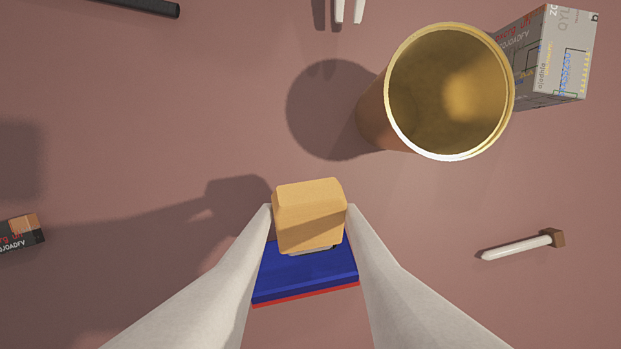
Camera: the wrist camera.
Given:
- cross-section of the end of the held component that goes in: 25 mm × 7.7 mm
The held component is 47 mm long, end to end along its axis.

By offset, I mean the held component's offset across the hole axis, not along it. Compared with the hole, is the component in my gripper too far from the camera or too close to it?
It's too close to the camera.
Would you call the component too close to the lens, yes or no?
Yes
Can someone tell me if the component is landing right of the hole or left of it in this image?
It's landing left of it.
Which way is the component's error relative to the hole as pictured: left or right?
Left
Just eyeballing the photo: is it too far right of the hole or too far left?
It's too far left.
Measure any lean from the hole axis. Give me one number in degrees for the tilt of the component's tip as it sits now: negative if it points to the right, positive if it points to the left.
+3°
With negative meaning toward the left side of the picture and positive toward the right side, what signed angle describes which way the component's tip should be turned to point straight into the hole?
+3°
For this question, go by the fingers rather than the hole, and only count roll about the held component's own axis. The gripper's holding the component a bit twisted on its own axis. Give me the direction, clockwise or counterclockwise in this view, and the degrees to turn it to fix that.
Clockwise, 12°
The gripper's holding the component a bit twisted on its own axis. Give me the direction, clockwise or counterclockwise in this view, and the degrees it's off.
Counterclockwise, 12°
